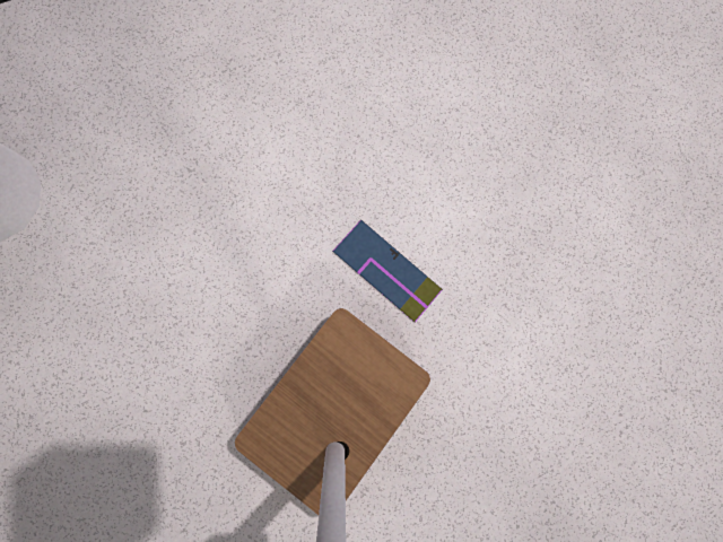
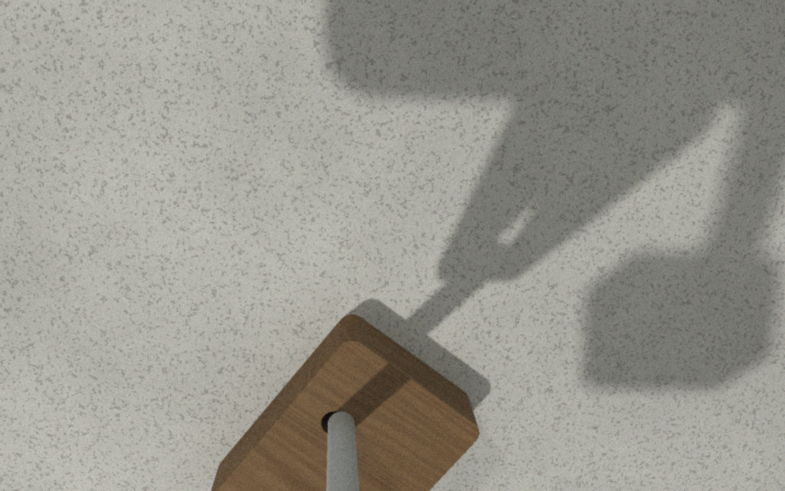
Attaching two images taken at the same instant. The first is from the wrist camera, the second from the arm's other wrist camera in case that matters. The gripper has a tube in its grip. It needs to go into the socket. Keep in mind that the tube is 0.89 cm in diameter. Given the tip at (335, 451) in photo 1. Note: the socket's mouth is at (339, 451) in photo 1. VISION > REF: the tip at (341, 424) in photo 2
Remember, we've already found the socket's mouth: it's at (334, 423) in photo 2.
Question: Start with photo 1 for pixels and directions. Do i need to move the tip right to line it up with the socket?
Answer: yes
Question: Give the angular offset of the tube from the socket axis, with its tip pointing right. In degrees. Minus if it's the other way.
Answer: 1
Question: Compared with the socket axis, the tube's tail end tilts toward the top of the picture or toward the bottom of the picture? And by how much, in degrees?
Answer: 6° down
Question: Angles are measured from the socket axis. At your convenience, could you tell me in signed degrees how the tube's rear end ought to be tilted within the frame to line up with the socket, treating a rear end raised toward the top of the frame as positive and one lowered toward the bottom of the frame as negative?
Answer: +6°
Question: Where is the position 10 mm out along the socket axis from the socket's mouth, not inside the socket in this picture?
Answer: (340, 456)
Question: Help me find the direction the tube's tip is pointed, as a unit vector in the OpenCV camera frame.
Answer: [-0.04, 0.05, 1.00]
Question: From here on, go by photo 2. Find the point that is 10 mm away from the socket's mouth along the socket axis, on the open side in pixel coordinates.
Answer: (333, 440)
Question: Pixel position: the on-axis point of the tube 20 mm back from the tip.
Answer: (341, 454)
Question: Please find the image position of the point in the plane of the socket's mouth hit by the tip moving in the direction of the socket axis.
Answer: (341, 423)
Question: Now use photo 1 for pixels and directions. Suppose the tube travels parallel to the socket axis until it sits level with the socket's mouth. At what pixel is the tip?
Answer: (335, 451)
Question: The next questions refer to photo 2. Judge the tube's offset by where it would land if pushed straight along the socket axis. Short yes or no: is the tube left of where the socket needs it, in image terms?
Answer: No
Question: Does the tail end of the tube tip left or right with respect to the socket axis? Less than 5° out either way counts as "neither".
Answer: neither
